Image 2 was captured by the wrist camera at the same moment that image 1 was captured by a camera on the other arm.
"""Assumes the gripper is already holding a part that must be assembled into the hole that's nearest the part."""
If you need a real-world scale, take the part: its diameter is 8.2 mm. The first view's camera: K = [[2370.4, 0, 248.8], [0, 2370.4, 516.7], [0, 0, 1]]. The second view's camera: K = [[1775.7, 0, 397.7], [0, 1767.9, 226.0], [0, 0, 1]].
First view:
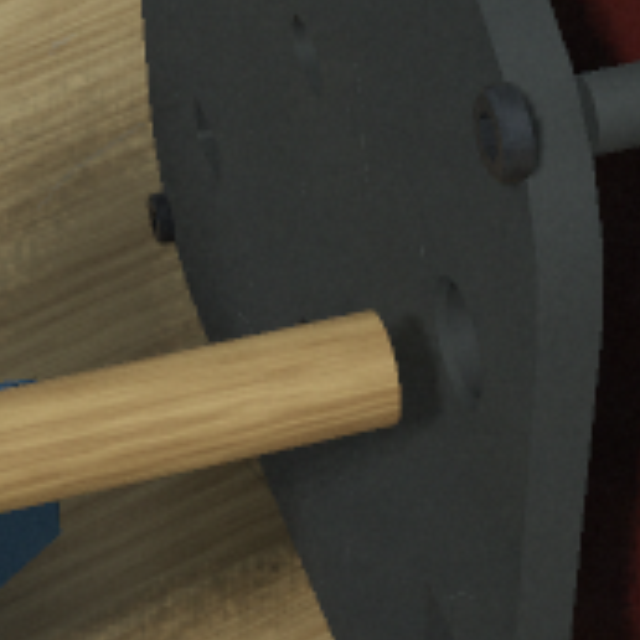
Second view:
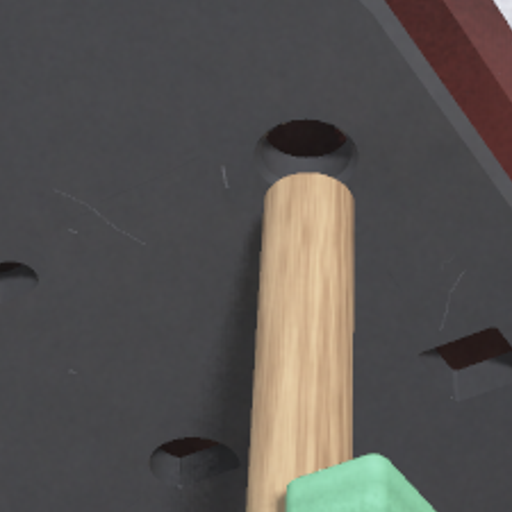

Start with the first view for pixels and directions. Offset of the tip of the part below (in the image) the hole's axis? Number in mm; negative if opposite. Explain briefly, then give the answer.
Tip at (382, 367), hole at (457, 342)
Gap along the axis ≈ 5.6 mm
Pushed straight in, it lands at (457, 349)
Its miss has a component of 6.9 px down in the image
Scale that way ≈ 14.22 px/mm
Offset = 6.9 / 14.22 = 0.5 mm
=> 0.5

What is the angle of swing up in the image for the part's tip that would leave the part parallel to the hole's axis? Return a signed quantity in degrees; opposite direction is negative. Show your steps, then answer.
Tip at (382, 367)
20 mm back along its center line: (105, 428)
If it were straight, that would be at (106, 431)
The difference has a component of 3.5 px up in the image
At about 14.56 px/mm, that's 3.5 / 14.56 = 0.2 mm
Its tail end leans asin(0.2 / 20) = 1° that way, so its tip points down in the image
=> 1
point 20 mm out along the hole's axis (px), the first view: (183, 406)
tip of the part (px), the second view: (309, 204)
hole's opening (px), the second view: (306, 157)
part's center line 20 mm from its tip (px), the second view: (303, 376)
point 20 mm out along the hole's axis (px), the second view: (303, 319)
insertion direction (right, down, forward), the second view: [-0.02, -0.72, 0.69]
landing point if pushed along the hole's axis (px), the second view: (309, 162)

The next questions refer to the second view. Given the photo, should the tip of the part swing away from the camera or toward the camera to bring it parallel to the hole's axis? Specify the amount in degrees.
0°
